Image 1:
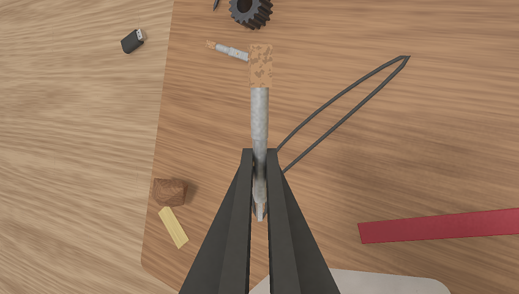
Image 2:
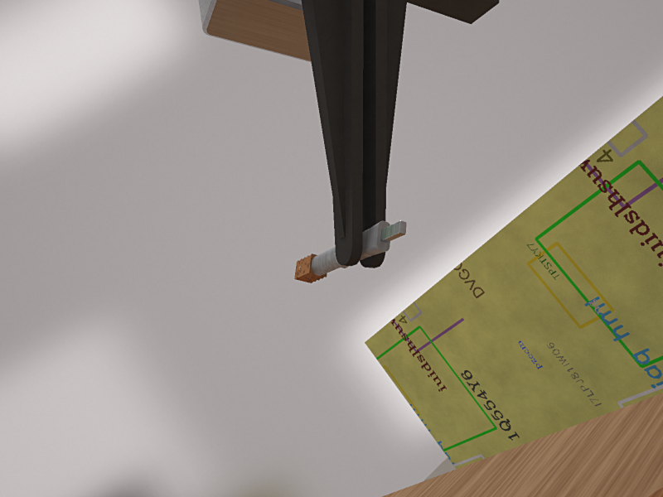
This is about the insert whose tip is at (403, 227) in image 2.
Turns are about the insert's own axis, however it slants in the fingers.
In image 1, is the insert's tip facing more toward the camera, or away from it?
away
